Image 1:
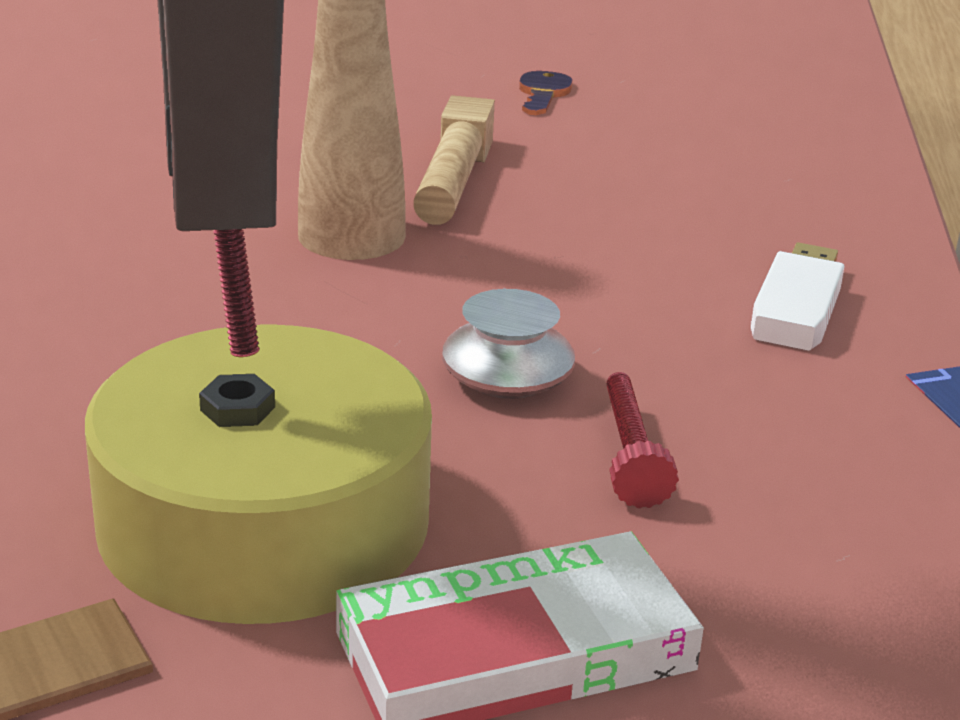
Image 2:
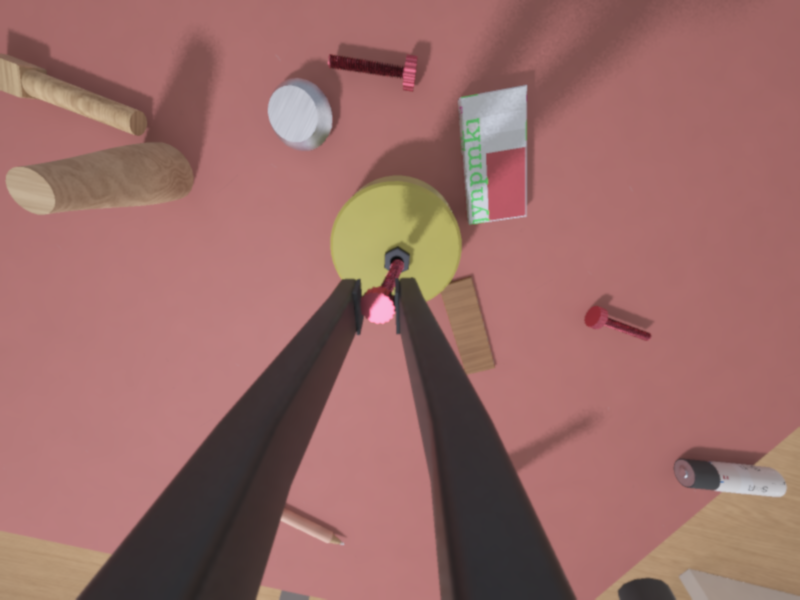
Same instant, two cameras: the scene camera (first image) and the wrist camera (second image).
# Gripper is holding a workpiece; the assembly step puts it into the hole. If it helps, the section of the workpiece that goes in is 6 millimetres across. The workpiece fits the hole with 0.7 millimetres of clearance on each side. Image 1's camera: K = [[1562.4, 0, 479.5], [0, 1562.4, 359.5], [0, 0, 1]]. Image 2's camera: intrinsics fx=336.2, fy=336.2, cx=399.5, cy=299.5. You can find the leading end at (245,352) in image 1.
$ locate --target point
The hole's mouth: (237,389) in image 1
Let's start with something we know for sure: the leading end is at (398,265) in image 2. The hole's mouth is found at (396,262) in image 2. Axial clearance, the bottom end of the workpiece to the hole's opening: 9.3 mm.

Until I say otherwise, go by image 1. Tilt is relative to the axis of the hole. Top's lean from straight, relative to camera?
9° away from the camera.

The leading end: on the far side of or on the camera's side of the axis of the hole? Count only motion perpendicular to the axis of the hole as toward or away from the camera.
camera's side

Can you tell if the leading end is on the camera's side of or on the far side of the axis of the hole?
camera's side
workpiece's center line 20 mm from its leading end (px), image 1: (232,256)
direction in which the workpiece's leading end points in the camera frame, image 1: [0.07, 0.92, 0.38]
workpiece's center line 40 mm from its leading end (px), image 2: (377,306)
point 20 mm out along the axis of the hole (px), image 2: (394,276)
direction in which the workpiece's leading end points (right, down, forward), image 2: [0.20, -0.50, 0.84]
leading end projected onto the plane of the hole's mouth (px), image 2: (399,258)
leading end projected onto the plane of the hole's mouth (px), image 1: (246,392)
